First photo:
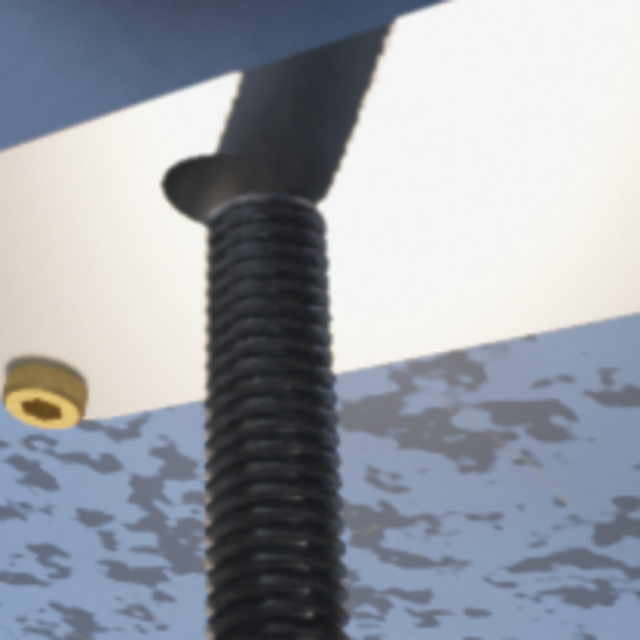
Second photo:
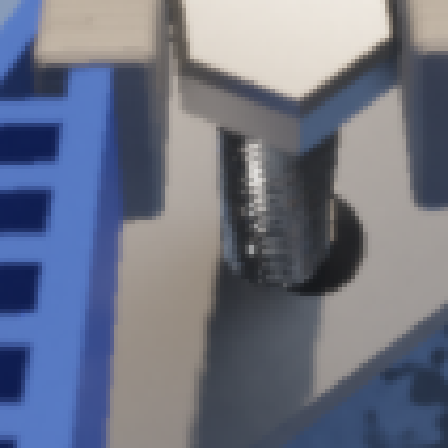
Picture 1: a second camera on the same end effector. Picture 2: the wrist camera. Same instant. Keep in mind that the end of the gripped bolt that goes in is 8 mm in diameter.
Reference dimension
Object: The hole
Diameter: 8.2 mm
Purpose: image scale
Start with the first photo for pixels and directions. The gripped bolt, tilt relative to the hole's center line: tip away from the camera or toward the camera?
toward
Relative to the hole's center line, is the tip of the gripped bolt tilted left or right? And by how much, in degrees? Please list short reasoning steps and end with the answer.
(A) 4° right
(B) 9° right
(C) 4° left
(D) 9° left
Tip at x=265, y=223
20 mm back along its center line: x=274, y=531
If it were straight, that would be at x=216, y=516
The difference has a component of 60.8 px right
At about 18.27 px/mm, that's 60.8 / 18.27 = 3.3 mm
Its back end leans asin(3.3 / 20) = 9° that way, so its tip points left
=> D
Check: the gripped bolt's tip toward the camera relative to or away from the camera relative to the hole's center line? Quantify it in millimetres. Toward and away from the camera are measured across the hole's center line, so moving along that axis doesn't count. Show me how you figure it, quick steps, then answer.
The first photo: tip at x=265, y=223, hole at x=223, y=193
The second photo: tip at x=275, y=237, hole at x=310, y=240
Let g be the gap along the axis, d the offset away from the first photo's camera, and s the offset to the right in the first photo
s ≈ 3.0 mm
In the first photo it looks 1.3 mm out along the axis: 0.8 g + 0.59 d - 0.01 s = 1.3
In the second photo it looks -1.3 mm out along the axis: 0.34 g + 0.81 d - 0.49 s = -1.3
Solving: g = 2.2 mm, d = -0.7 mm
=> 0.7 mm toward
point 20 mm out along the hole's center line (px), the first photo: x=168, y=475
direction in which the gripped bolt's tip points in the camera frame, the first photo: [0.02, -0.82, 0.57]
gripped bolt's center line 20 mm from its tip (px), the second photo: x=278, y=128
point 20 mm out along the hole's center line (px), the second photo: x=370, y=153
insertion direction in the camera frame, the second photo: [-0.18, 0.38, 0.91]
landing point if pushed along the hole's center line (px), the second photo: x=269, y=246
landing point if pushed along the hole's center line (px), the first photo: x=270, y=195
